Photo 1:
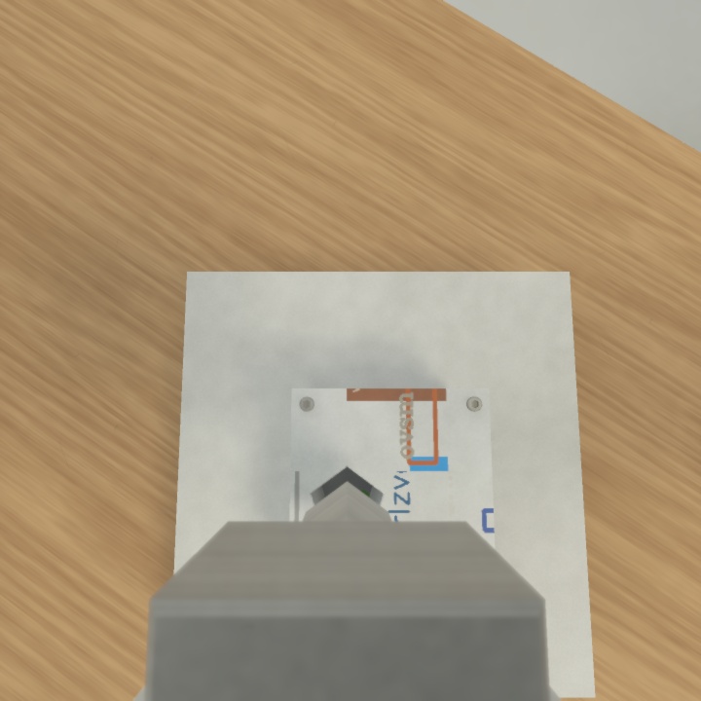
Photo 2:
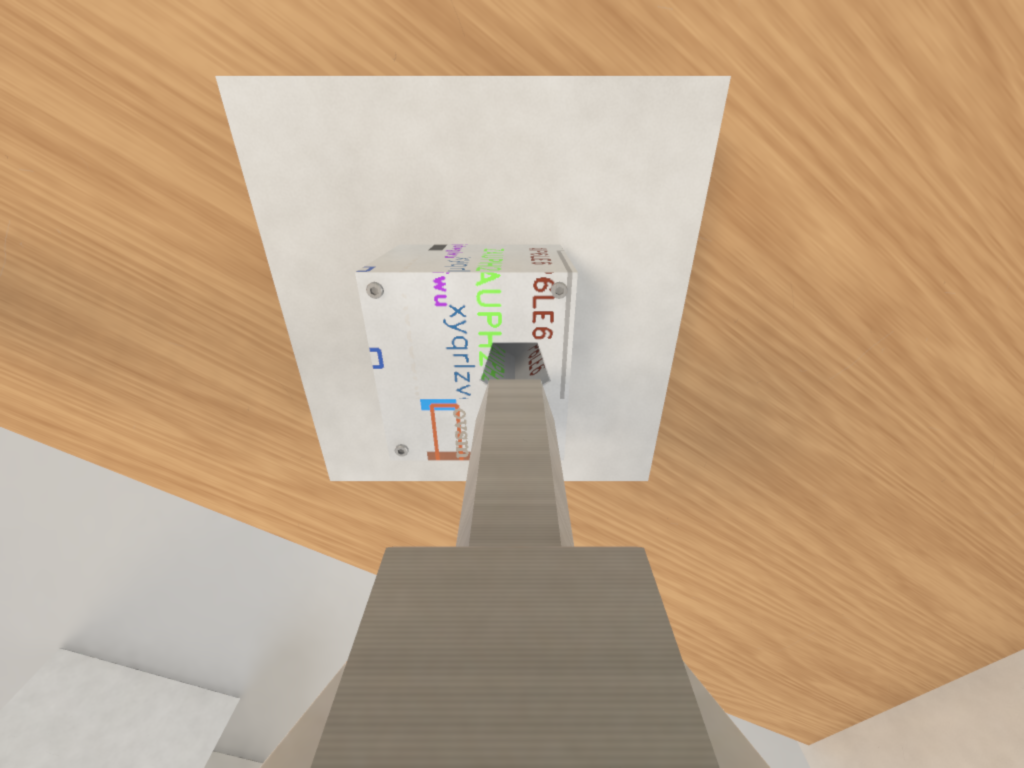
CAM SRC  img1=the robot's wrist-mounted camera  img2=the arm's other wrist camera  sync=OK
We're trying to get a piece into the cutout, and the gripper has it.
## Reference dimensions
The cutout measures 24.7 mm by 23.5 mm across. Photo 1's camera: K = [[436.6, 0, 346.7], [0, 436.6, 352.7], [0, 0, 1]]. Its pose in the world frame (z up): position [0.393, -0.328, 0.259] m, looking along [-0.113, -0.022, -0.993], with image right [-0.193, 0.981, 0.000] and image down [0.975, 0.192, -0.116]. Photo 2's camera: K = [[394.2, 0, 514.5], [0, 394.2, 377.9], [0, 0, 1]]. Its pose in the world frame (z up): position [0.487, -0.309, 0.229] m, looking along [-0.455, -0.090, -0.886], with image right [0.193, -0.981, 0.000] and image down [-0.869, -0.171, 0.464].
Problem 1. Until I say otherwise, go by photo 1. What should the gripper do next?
It's lined up and straight, so push it straight in.
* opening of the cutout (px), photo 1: [347, 505]
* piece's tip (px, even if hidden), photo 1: [347, 525]
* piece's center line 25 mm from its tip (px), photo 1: [347, 555]
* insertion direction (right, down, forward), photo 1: [0.00, 0.12, 0.99]
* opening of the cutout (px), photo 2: [515, 370]
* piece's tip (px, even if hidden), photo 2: [515, 408]
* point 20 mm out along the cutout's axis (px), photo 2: [515, 399]
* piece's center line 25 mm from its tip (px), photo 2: [515, 463]
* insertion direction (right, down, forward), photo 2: [0.00, -0.46, 0.89]
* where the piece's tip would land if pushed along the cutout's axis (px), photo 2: [515, 371]
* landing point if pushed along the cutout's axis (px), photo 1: [347, 505]
